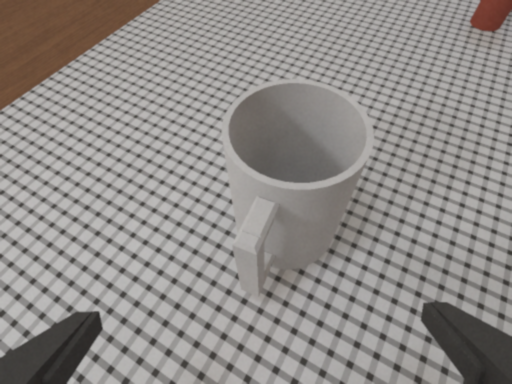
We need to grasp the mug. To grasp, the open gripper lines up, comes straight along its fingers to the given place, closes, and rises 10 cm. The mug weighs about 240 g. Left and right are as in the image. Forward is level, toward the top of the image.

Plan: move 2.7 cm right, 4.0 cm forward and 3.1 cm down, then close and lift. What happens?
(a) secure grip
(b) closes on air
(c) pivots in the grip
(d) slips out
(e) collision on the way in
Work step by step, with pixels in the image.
Open fingertips: [214, 239] and [427, 233]
Their height above the table: 8.7 cm
Way in: clear.
The fingers overlap it by 0.7 cm from their tips.
Width at the pads: 1.1 cm
Once gripped, the pads press on it head-on.
Weight: about 240 g
Center of mass: [285, 197]
The pads can hold that.
Answer: a
